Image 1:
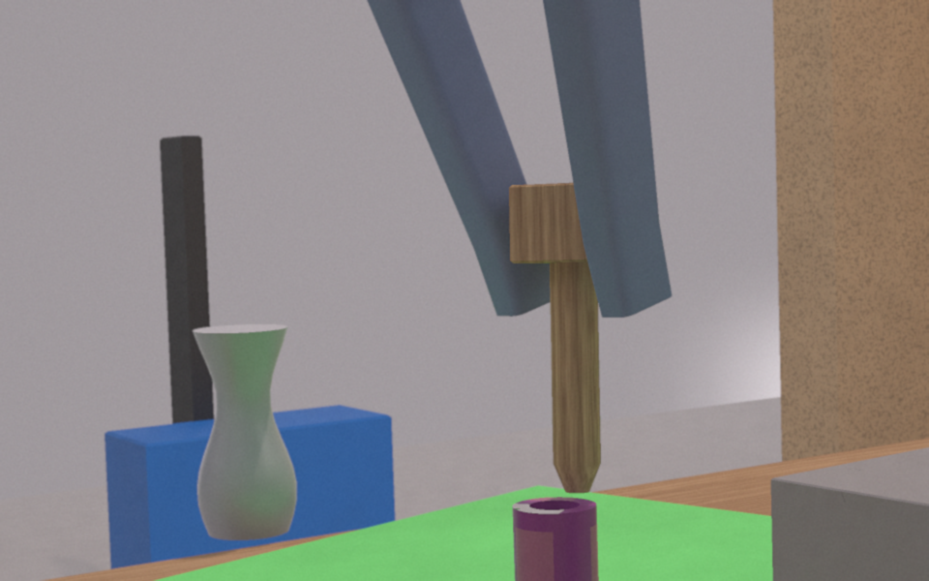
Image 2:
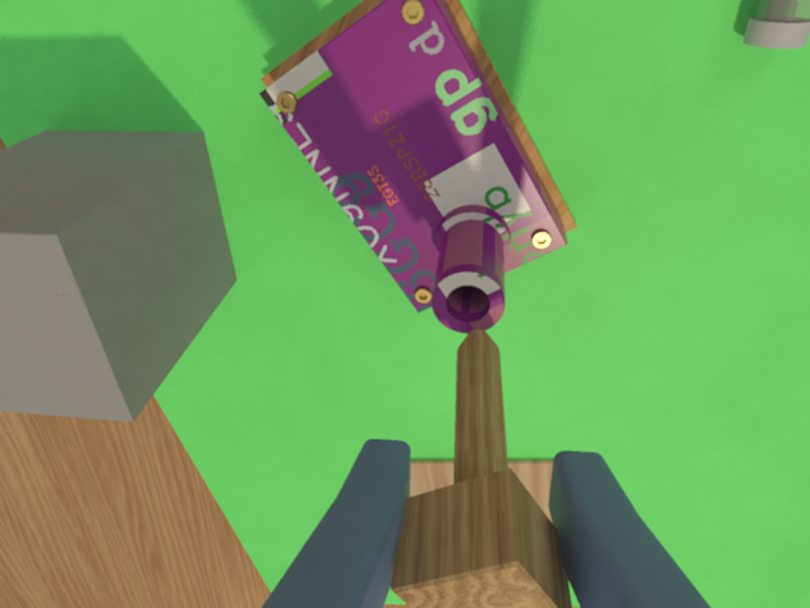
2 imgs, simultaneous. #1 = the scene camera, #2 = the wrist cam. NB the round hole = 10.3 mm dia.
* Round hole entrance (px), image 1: (554, 505)
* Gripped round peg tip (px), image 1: (577, 491)
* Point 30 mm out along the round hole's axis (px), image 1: (550, 358)
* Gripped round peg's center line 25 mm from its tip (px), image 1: (575, 371)
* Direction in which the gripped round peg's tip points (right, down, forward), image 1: [0.02, 1.00, 0.01]
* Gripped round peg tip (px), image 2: (477, 337)
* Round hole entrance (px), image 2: (468, 304)
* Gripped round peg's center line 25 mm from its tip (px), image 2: (479, 415)
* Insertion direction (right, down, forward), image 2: [0.13, -0.55, 0.83]
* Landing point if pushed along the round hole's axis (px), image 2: (478, 334)
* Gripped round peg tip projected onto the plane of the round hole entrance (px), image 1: (577, 497)
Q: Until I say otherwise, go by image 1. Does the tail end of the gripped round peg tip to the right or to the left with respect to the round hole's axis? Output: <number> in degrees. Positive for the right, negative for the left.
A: 1
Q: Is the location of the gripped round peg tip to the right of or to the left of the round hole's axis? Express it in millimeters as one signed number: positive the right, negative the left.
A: 4.8
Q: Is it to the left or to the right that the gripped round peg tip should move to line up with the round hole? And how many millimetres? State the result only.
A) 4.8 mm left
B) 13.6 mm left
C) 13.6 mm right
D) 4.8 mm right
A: A
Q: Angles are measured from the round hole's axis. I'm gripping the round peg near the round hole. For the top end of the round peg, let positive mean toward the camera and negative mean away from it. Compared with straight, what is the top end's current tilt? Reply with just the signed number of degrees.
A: -3
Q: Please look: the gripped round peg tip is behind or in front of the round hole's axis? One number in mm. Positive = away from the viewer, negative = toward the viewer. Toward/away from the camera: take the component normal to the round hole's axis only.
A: 7.6
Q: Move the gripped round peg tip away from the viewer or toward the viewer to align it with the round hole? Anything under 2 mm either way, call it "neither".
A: Toward
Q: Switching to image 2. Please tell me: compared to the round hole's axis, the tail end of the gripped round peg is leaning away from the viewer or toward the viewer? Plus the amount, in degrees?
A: 3° away
